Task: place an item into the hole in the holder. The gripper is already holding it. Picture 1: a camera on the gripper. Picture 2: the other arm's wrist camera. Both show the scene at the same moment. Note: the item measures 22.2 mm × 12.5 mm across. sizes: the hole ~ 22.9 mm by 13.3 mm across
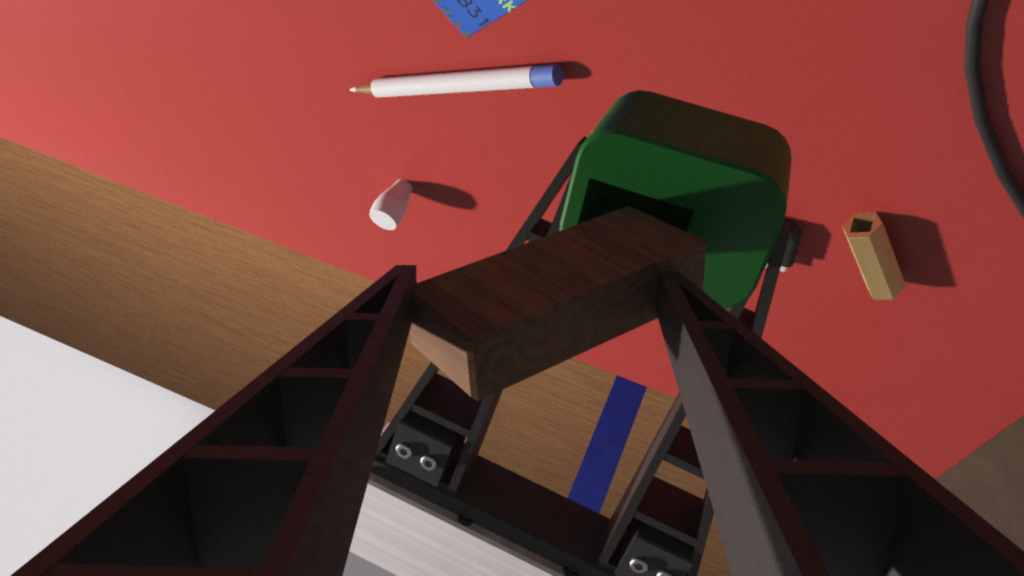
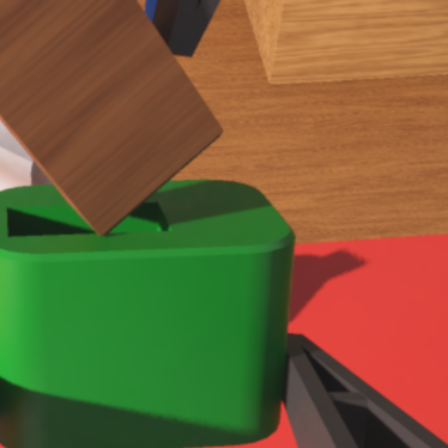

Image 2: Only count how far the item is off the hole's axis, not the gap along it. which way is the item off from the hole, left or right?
right

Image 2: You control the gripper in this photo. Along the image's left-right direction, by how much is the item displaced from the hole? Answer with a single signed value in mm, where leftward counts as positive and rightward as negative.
-8.9 mm

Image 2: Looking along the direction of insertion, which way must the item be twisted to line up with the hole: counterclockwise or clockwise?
clockwise

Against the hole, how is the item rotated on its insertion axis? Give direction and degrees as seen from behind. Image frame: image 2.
Anticlockwise 13°

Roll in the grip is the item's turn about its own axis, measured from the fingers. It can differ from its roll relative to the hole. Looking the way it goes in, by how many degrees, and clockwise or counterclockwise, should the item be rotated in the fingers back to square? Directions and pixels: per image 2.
It should be rotated 6° clockwise back to square.

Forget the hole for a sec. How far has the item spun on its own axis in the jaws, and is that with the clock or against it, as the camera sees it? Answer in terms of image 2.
6 degrees against the clock

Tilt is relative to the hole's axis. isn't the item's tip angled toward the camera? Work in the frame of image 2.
no

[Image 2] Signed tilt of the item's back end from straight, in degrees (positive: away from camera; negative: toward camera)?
-16°

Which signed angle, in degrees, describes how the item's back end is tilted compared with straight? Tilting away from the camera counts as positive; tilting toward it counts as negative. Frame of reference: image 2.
-16°

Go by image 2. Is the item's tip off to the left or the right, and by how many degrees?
The right, 34°

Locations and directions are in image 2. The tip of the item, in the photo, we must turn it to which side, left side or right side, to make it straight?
left
